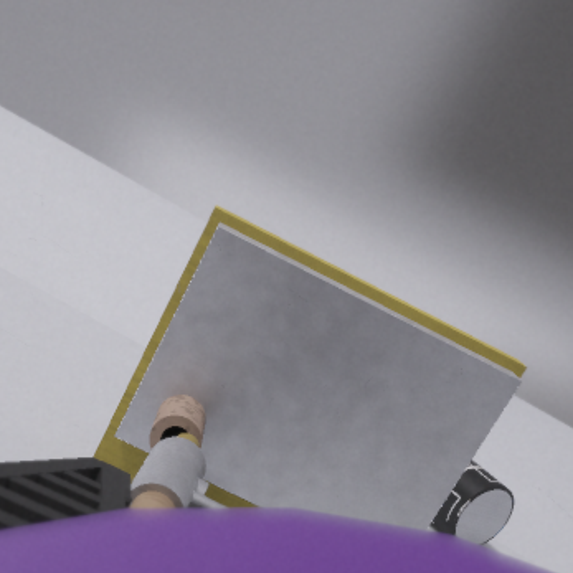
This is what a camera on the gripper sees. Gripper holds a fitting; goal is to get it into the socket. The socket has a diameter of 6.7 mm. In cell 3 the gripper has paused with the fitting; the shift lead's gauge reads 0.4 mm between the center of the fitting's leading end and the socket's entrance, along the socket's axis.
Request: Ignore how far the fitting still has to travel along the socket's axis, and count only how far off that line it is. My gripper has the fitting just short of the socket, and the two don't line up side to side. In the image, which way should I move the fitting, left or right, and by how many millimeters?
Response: Left, 3 mm
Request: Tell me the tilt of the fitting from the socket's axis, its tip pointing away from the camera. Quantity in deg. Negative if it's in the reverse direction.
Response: +1
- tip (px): (186, 445)
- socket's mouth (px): (175, 440)
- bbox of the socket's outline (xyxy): [160, 426, 190, 454]
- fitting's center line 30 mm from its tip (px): (163, 492)
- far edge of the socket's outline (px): (172, 454)
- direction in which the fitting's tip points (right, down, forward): [0.14, -0.27, 0.95]
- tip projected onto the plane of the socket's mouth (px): (186, 445)
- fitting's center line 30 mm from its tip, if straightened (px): (174, 498)
